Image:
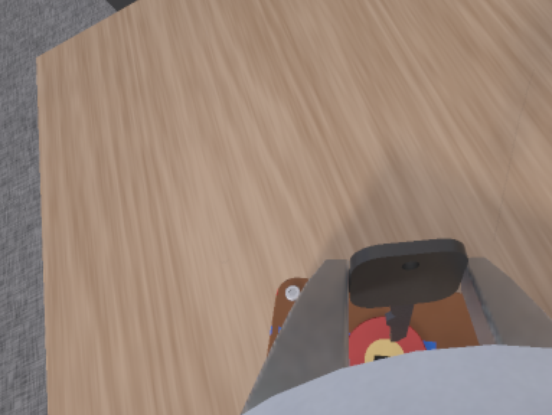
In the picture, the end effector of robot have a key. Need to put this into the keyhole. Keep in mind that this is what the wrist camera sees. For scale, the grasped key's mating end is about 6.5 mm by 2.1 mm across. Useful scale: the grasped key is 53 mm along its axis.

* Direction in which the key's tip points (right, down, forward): [-0.01, 0.64, 0.77]
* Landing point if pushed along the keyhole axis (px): (389, 348)

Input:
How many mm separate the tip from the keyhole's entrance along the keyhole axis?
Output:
Hard to tell from nearly end-on: about 14 to 34 mm. A look from the side would settle it.
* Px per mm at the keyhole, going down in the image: 3.5

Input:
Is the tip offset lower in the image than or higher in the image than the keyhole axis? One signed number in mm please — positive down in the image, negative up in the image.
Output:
-3

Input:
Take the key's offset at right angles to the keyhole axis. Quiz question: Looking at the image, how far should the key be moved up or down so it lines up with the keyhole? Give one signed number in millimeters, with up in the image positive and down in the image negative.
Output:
-3 mm
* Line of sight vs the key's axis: 20.9 degrees

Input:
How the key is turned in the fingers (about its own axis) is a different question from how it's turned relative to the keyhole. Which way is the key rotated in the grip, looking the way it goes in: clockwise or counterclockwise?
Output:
counterclockwise
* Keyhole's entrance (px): (385, 360)
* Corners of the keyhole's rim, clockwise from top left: (373, 354), (396, 357), (396, 366), (373, 363)

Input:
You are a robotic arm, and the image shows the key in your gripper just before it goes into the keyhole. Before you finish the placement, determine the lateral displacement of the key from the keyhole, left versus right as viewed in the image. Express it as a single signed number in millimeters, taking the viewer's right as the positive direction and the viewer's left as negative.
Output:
+1 mm
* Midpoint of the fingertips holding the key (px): (405, 274)

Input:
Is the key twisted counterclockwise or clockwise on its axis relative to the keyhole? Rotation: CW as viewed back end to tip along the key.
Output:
Counterclockwise

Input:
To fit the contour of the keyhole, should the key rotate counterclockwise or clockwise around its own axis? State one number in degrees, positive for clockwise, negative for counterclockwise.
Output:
11.8

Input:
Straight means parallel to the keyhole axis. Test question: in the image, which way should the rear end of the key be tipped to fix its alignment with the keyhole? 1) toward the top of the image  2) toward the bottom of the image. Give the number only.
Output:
2

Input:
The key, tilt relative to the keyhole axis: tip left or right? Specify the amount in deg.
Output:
0.6 degrees left
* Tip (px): (393, 338)
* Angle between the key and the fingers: 56.8 degrees
